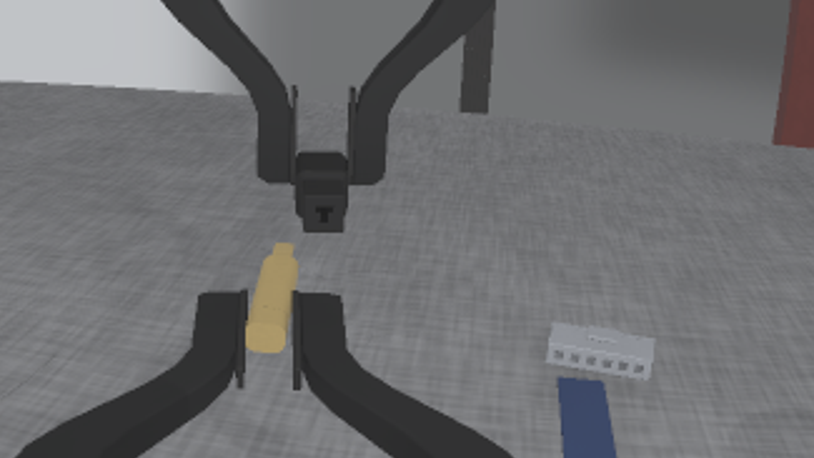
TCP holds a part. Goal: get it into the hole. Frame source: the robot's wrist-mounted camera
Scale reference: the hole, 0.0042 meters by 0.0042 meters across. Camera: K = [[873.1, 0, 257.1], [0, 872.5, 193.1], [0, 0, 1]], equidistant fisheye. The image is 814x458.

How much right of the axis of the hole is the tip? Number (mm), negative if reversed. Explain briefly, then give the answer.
Tip at (284, 251), hole at (324, 214)
Gap along the axis ≈ 15.7 mm
Pushed straight in, it lands at (284, 217)
Its miss has a component of 40.1 px left
Scale that way ≈ 4.42 px/mm
Offset = 40.1 / 4.42 = 9.1 mm
Final answer: -9.1
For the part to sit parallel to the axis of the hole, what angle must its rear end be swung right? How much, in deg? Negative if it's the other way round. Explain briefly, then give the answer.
Tip at (284, 251)
30 mm back along its center line: (267, 325)
If it were straight, that would be at (285, 331)
The difference has a component of 17.6 px left
At about 5.54 px/mm, that's 17.6 / 5.54 = 3.2 mm
Its rear end leans asin(3.2 / 30) = 6° that way, so its tip points right
Final answer: +6
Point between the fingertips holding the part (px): (270, 299)
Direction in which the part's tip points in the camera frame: [0.13, -0.39, 0.91]
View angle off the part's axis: 27°
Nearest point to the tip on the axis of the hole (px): (327, 248)
